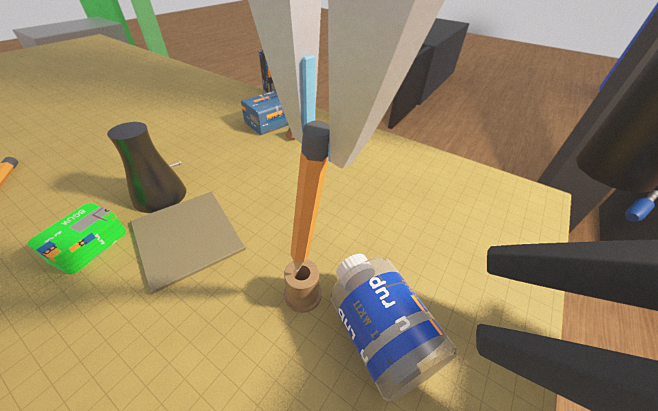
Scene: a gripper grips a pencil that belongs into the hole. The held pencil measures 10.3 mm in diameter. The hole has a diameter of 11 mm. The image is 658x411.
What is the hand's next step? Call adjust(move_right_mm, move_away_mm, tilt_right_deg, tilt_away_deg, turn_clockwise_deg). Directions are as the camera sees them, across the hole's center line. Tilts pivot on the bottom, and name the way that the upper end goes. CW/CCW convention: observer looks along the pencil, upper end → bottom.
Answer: adjust(2.7, 1.0, -6, 8, 0)

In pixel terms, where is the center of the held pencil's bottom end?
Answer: (297, 271)

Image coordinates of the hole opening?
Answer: (301, 272)

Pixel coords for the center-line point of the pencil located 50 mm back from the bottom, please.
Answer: (304, 224)

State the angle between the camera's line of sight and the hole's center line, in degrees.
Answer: 32 deg

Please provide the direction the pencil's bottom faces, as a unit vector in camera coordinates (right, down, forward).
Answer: [-0.15, 0.63, 0.76]

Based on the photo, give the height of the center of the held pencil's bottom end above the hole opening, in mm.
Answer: 3.8 mm

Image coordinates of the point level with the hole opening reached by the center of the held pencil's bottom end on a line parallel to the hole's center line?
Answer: (297, 274)

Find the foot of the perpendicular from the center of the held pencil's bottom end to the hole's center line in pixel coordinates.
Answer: (301, 269)
